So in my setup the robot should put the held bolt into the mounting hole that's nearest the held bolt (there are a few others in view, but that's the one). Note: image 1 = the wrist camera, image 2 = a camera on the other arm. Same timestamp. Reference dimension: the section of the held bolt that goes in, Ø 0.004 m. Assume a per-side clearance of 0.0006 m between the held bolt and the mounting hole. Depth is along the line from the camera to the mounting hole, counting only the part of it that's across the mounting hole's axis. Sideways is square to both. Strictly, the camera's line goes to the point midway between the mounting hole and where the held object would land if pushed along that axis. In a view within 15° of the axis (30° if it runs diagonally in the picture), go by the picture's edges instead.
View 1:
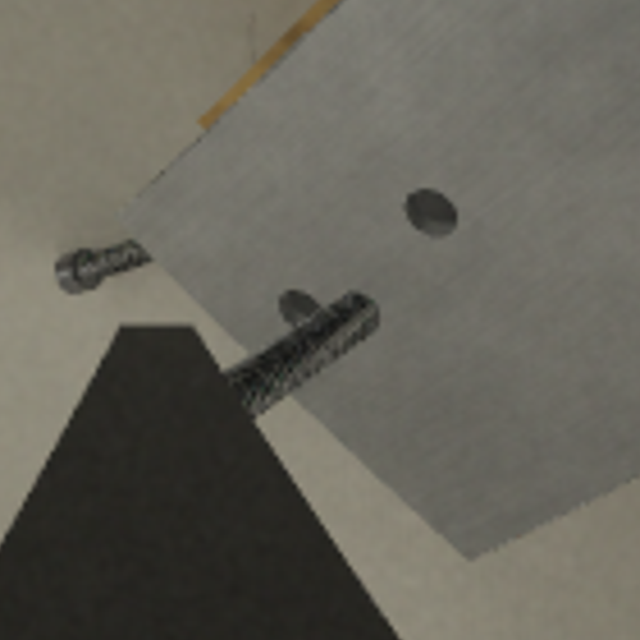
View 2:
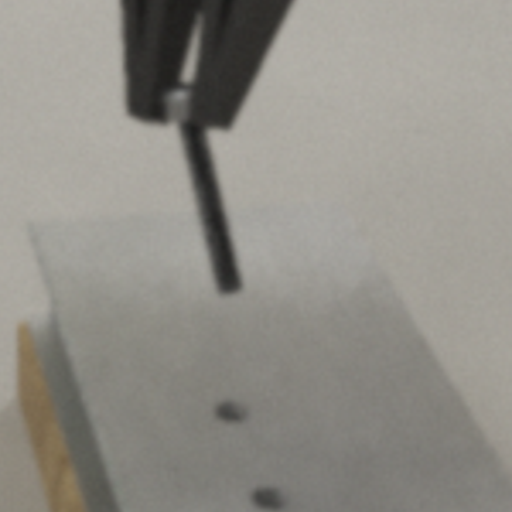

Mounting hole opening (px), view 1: (431, 213)
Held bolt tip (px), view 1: (359, 314)
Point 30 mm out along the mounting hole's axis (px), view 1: (265, 426)
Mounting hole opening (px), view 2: (231, 411)
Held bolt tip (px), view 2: (230, 290)
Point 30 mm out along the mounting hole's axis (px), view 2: (244, 224)
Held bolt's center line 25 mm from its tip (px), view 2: (189, 118)
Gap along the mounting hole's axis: 18 mm
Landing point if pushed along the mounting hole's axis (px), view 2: (223, 399)
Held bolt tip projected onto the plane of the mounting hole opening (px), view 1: (449, 193)
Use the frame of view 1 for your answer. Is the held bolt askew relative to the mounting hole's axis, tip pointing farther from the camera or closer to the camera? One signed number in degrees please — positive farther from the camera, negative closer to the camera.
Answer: 16
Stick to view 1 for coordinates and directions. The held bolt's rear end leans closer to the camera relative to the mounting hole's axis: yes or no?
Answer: Yes
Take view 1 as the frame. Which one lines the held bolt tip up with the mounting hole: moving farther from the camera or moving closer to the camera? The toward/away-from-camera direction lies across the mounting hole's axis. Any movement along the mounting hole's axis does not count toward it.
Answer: Farther
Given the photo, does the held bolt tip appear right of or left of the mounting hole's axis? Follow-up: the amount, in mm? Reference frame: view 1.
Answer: 0 mm
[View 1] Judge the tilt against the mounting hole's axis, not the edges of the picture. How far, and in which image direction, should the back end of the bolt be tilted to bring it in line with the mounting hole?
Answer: 9° to the right
